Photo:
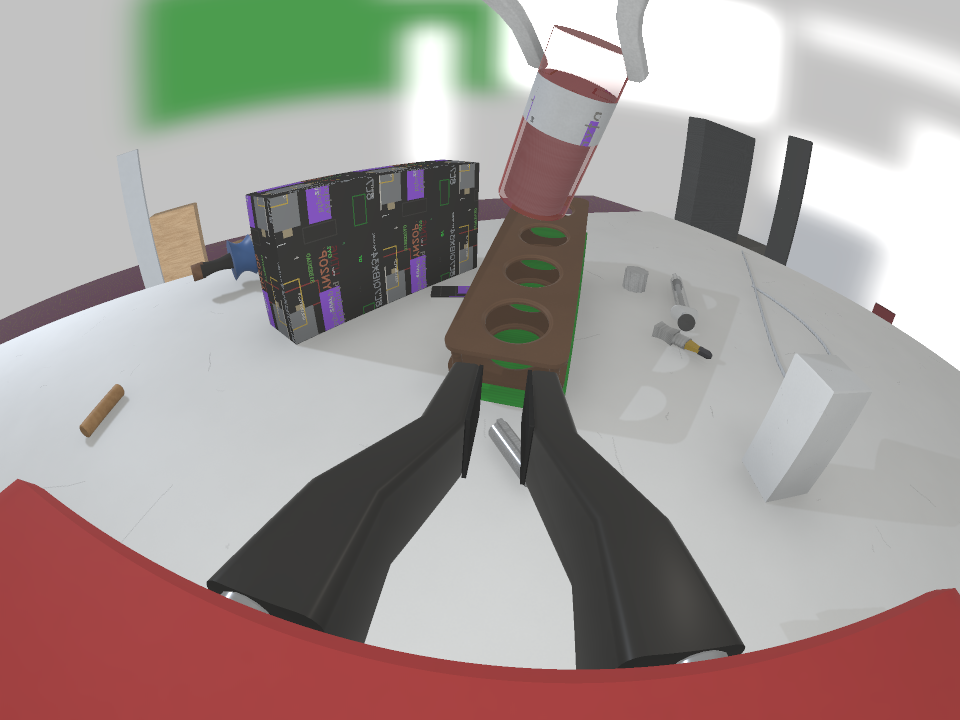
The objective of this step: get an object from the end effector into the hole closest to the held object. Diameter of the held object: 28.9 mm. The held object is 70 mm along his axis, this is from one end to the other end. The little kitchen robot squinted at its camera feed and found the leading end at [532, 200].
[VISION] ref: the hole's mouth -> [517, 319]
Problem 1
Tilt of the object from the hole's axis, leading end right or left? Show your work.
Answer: Leading end at [532, 200]
50 mm back along its center line: [576, 90]
If it were straight, that would be at [534, 78]
The difference has a component of 40.4 px right
At about 2.88 px/mm, that's 40.4 / 2.88 = 14.0 mm
Its back end leans asin(14.0 / 50) = 16° that way, so its leading end points left
Answer: left
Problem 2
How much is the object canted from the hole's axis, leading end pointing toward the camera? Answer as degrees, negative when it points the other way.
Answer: -9
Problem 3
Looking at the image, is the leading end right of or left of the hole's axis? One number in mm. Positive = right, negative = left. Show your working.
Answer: Leading end at [532, 200], hole at [517, 319]
Gap along the axis ≈ 60.5 mm
Pushed straight in, it lands at [526, 315]
Its miss has a component of 9.5 px right
Scale that way ≈ 2.05 px/mm
Offset = 9.5 / 2.05 = 4.6 mm
Answer: 4.6
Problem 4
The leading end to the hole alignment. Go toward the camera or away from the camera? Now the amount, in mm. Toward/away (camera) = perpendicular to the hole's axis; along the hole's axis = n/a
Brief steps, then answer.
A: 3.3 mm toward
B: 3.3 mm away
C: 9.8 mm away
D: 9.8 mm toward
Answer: Leading end at [532, 200], hole at [517, 319]
Gap along the axis ≈ 60.5 mm
Pushed straight in, it lands at [526, 315]
Its miss has a component of 4.3 px away from the camera
Scale that way ≈ 1.3 px/mm
Offset = 4.3 / 1.3 = 3.3 mm
Answer: A
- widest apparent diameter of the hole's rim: 64 px
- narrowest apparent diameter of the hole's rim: 41 px
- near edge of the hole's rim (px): [515, 341]
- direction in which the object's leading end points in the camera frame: [-0.23, 0.54, 0.81]
